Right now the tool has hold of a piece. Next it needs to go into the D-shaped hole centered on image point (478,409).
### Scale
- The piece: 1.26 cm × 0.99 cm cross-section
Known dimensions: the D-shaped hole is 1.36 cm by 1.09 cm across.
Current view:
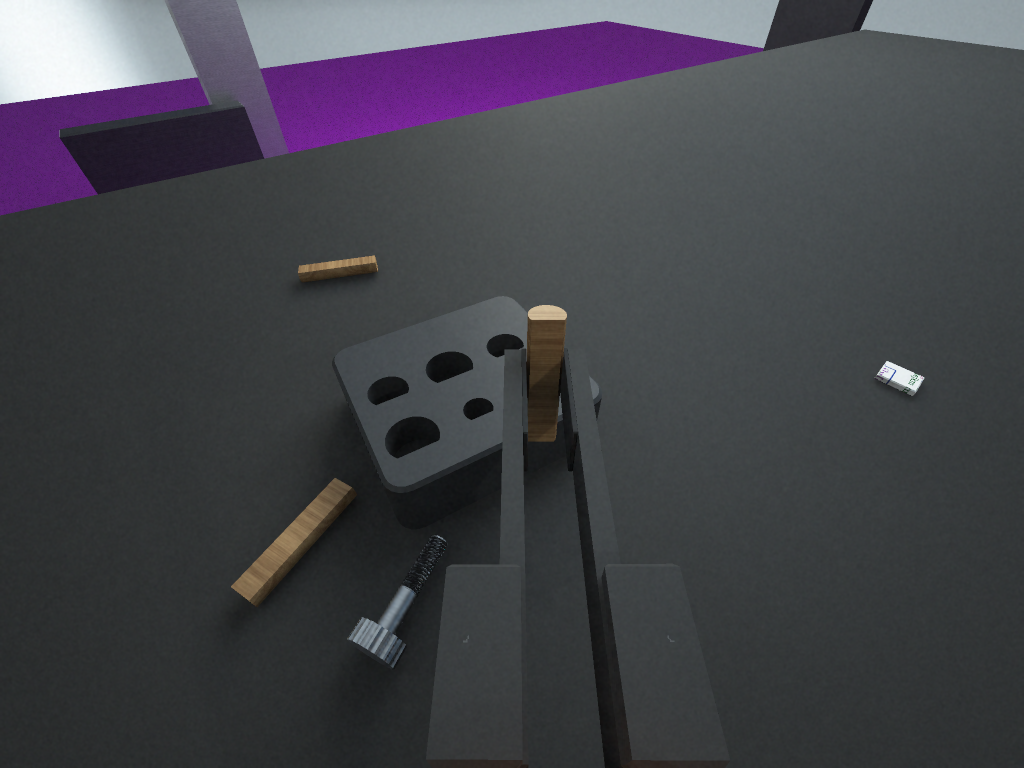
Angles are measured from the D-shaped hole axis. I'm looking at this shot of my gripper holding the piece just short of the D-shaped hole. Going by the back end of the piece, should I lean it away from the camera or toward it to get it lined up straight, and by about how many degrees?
Toward the camera, 7.9°

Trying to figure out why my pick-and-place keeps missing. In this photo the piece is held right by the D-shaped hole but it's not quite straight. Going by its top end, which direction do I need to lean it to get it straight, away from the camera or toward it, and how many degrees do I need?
Toward the camera, 7.9°

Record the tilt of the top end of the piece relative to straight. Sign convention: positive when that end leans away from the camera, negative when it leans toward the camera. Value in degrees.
7.9°

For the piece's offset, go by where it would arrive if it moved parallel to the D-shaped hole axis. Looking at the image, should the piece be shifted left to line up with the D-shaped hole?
Yes

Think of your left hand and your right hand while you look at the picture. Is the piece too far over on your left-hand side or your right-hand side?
It's too far over on the right-hand side.

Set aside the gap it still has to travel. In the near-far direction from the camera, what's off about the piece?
It's too near the camera.

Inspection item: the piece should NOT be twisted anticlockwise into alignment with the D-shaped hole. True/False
False

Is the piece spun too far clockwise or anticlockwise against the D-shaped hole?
clockwise

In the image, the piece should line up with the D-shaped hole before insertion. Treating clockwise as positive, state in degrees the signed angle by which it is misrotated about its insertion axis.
+30.1°
